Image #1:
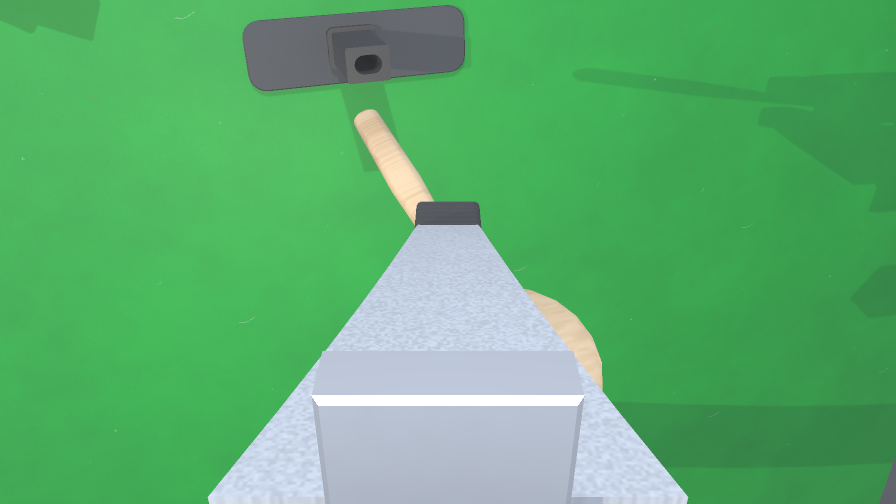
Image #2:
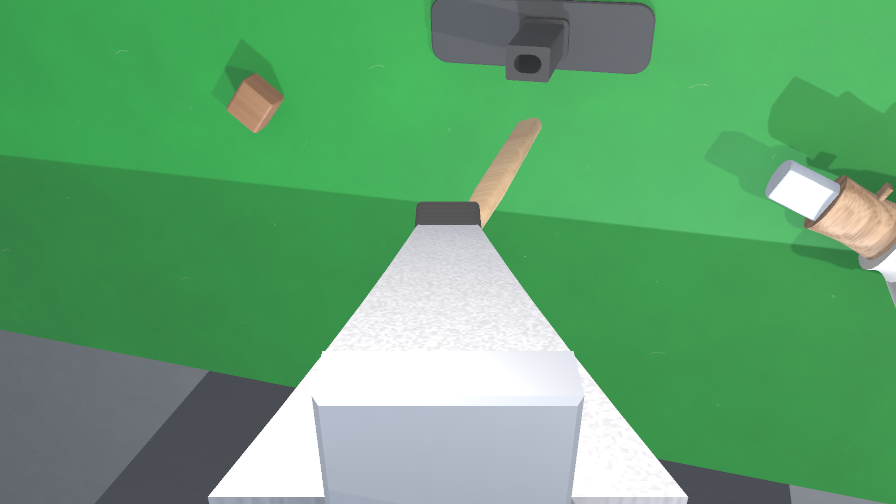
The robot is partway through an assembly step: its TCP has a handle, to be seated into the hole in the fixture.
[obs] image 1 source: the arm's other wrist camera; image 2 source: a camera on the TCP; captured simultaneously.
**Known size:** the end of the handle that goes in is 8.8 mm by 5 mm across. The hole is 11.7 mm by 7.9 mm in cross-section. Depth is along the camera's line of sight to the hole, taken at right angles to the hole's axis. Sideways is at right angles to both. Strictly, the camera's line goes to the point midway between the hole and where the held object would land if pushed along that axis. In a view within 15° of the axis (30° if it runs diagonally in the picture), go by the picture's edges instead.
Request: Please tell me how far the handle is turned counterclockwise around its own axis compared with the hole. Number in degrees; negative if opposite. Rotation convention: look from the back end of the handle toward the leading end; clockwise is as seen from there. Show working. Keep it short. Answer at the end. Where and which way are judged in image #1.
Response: Across its leading end, its midline runs from (357, 118) to (371, 112)
Matched to the hole, that would run from (356, 116) to (371, 114)
So it's rolled about 19° counterclockwise
Answer: 19
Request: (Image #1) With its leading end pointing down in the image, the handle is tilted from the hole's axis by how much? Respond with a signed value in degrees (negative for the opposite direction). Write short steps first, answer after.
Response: Leading end at (364, 115)
50 mm back along its center line: (399, 173)
If it were straight, that would be at (399, 166)
The difference has a component of 7.6 px down in the image
At about 3.42 px/mm, that's 7.6 / 3.42 = 2.2 mm
Its back end leans asin(2.2 / 50) = 3° that way, so its leading end points up in the image
Answer: -3
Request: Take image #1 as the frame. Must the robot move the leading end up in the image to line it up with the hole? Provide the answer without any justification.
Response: Yes
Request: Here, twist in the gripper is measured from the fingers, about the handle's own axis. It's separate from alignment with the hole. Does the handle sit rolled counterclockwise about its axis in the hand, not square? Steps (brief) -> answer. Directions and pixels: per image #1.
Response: Across its leading end, its midline runs from (357, 118) to (371, 112)
Square in the fingers, that would run from (356, 116) to (371, 114)
So it's rolled about 20° counterclockwise
Answer: Yes
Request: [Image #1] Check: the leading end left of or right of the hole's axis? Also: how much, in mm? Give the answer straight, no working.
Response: Left, 14.7 mm
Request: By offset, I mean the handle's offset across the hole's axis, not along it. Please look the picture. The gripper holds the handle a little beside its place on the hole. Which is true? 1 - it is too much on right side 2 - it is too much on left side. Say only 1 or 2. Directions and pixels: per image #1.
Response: 2
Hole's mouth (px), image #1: (368, 64)
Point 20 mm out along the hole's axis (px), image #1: (378, 75)
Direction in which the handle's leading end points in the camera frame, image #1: [-0.29, -0.48, 0.83]
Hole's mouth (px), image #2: (527, 64)
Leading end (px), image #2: (531, 122)
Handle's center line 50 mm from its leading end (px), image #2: (495, 181)
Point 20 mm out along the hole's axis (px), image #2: (517, 79)
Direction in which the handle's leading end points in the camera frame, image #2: [0.29, -0.48, 0.83]
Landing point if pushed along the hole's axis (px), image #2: (562, 63)
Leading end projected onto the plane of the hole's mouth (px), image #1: (333, 71)
